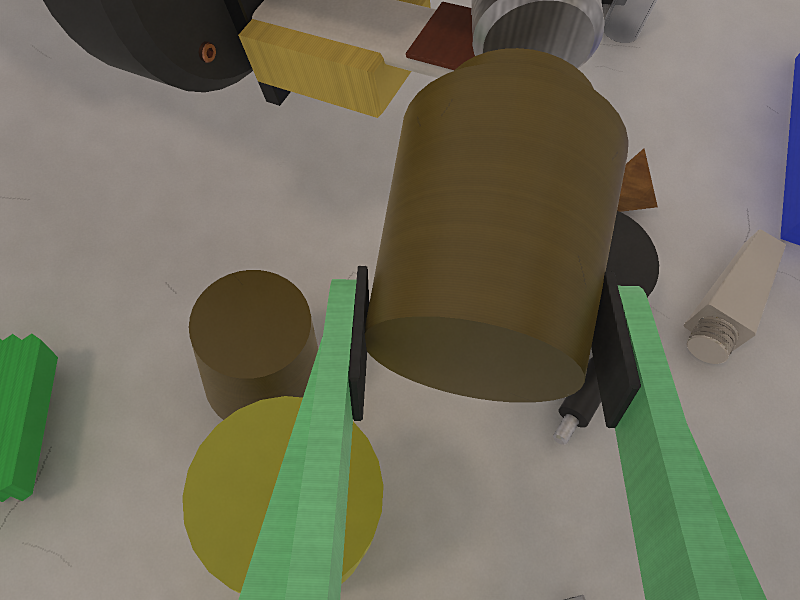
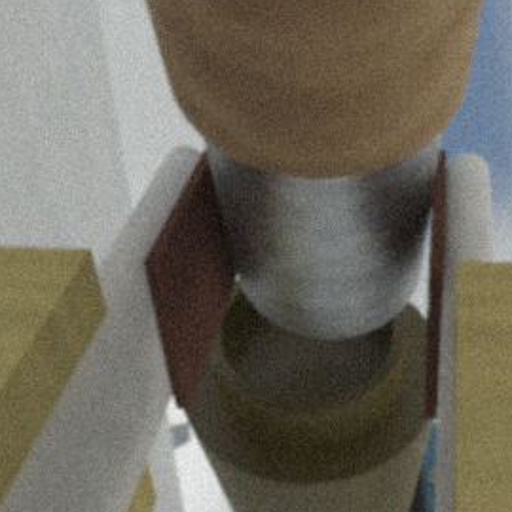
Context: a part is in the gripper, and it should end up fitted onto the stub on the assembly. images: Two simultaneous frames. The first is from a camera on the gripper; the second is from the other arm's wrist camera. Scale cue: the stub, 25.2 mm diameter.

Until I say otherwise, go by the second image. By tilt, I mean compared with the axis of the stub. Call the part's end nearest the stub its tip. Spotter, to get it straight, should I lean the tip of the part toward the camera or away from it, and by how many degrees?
Toward the camera, 11°
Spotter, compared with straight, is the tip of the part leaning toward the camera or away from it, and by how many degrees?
Away from the camera, 11°
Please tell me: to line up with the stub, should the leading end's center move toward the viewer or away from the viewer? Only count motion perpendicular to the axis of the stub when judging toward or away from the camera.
away
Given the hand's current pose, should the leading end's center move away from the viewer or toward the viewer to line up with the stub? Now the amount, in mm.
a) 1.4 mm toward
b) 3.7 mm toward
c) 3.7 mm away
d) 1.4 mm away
c
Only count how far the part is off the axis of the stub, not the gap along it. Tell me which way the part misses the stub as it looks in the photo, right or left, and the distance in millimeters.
Left, 4.0 millimeters
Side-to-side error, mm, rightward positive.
-4.0 mm
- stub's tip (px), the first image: (537, 46)
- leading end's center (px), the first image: (518, 107)
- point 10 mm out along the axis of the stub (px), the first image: (541, 85)
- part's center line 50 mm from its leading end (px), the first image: (473, 345)
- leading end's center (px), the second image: (307, 327)
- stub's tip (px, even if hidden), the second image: (330, 262)
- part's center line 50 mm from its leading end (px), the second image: (322, 482)
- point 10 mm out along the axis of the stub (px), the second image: (332, 297)
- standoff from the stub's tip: 12.0 mm
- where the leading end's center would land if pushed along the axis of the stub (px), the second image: (303, 288)
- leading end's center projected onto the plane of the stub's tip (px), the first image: (515, 60)
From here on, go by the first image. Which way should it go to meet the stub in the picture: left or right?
Right
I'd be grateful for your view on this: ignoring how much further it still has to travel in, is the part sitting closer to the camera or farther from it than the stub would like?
farther
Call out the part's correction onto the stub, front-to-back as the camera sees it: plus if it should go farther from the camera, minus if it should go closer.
-2.9 mm
